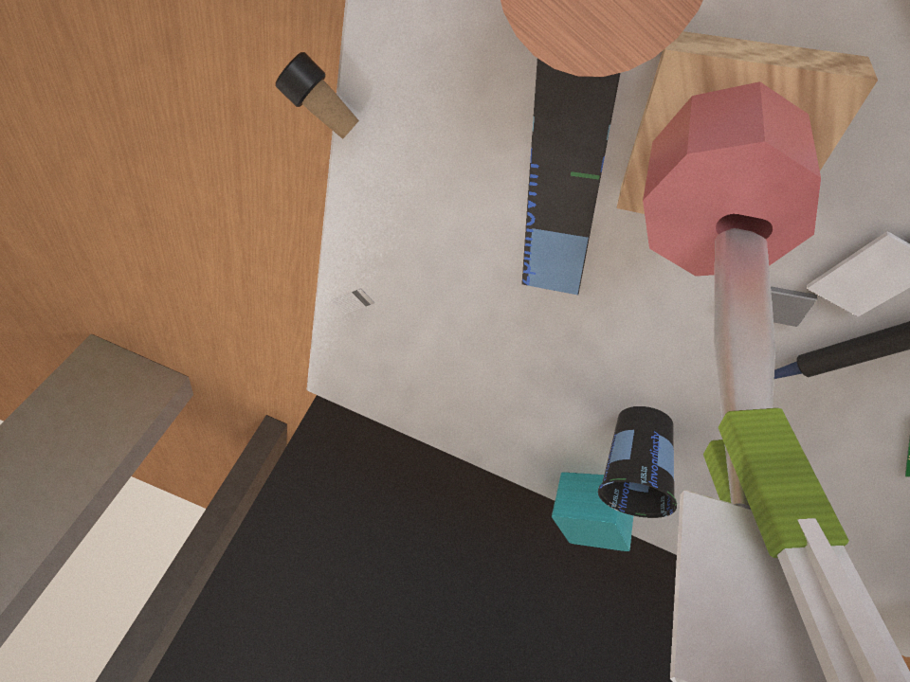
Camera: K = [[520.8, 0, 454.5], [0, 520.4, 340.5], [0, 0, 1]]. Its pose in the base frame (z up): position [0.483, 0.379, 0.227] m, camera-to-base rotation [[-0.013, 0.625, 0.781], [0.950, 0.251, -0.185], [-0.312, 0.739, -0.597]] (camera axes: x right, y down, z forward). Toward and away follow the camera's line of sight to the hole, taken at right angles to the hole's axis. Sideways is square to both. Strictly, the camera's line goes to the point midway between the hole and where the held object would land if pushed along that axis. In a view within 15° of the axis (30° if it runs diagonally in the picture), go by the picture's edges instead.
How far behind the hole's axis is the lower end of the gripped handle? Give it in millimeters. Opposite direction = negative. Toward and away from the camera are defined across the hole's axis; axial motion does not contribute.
2.9
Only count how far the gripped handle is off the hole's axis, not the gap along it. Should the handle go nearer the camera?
Yes
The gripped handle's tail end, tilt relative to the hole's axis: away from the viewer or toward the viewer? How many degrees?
0°
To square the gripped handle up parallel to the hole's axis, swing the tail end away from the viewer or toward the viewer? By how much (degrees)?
0°
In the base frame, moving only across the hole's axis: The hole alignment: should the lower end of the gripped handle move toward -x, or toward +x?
-x
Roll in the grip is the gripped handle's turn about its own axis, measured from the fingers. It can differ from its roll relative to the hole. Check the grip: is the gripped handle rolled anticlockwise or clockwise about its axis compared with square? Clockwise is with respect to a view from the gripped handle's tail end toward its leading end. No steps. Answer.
Clockwise
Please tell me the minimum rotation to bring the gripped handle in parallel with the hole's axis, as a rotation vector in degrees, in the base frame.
[0, 0, 0]
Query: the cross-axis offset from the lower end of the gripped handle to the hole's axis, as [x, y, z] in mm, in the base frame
[-3.1, -0.2, 0.0]
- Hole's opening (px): (743, 228)
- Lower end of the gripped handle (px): (740, 236)
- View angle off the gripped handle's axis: 37°
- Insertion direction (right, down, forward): [0.31, -0.74, 0.60]
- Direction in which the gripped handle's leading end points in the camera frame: [0.31, -0.74, 0.60]
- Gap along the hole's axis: 0.2 mm
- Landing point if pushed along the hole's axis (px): (740, 235)
